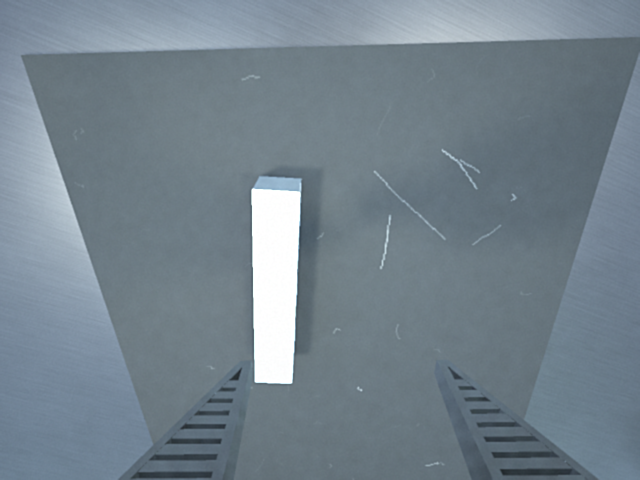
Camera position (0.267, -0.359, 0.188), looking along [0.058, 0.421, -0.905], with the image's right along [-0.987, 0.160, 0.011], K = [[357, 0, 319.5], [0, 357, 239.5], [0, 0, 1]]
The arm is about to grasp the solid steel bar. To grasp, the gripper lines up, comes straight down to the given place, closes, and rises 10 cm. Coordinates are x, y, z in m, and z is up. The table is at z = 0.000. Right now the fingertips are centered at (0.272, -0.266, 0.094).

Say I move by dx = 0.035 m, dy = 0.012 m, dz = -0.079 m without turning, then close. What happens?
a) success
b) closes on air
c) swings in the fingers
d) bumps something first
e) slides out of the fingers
a
